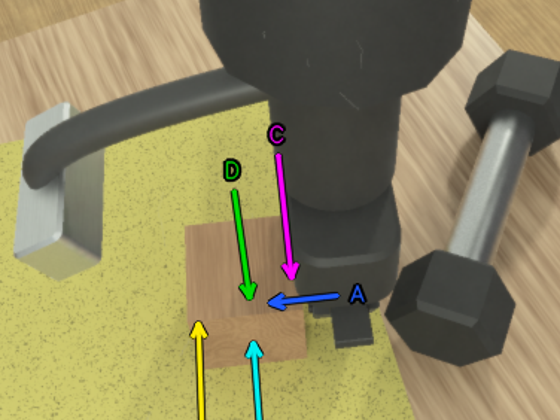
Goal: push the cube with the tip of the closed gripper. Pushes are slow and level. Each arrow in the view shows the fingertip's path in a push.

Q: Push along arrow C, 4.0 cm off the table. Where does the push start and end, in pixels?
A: From [278, 155] to [291, 277]

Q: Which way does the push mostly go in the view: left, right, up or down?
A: down

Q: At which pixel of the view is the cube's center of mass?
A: [247, 293]

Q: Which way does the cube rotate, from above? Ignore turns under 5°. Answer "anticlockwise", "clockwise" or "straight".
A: clockwise
